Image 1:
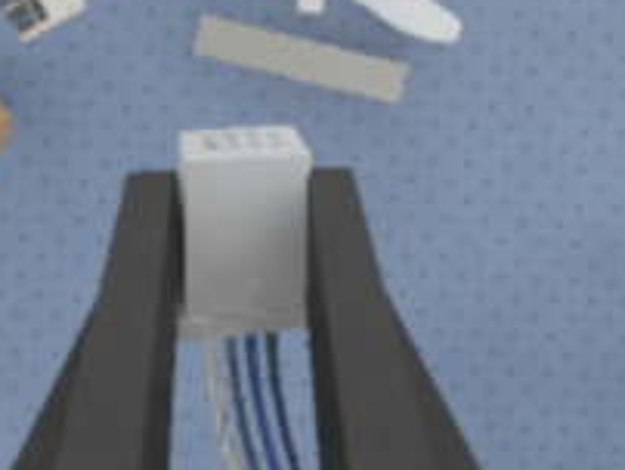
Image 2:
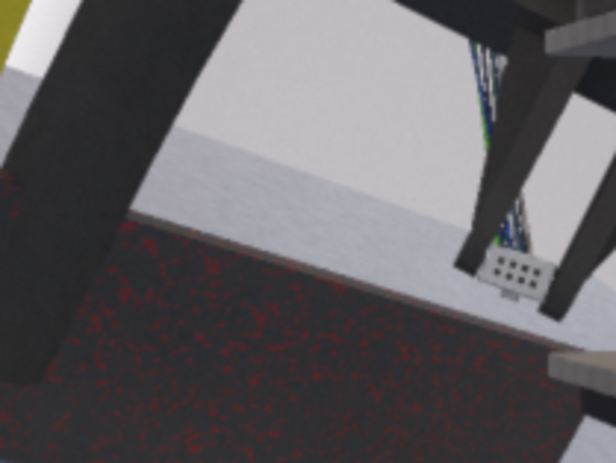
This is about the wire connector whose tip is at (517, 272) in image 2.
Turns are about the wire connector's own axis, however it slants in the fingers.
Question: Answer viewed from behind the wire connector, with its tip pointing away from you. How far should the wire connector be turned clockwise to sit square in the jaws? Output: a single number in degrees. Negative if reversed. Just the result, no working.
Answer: -9
